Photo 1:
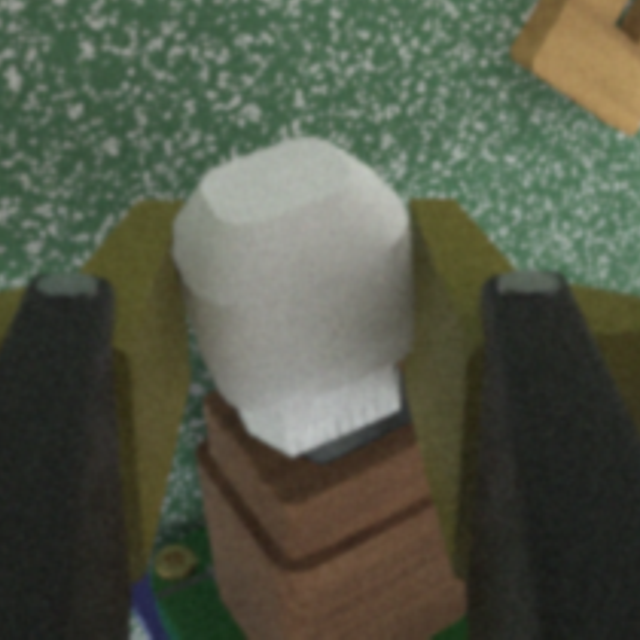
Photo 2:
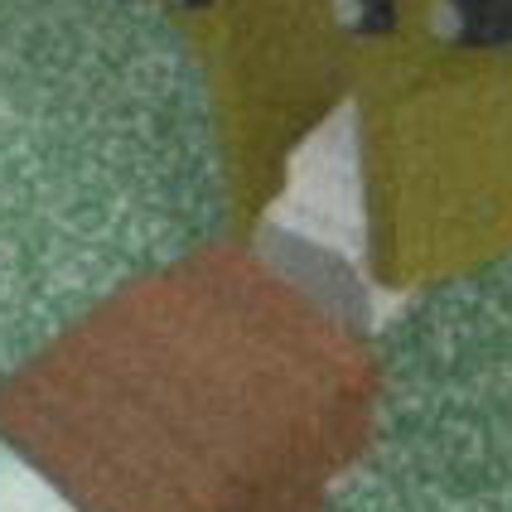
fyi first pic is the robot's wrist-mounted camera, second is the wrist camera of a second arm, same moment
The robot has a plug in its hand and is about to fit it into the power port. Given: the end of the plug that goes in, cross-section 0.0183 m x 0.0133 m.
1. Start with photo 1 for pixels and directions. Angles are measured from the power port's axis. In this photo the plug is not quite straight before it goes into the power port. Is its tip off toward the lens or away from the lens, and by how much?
Away from the lens, 4°
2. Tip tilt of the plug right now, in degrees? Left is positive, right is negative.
-6°
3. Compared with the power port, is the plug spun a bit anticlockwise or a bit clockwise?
clockwise
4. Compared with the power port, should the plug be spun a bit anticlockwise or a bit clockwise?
anticlockwise
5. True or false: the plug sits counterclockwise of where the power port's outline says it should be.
False.
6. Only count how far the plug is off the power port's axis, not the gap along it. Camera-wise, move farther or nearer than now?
Farther
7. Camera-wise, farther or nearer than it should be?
Nearer
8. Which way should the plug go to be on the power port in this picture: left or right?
right
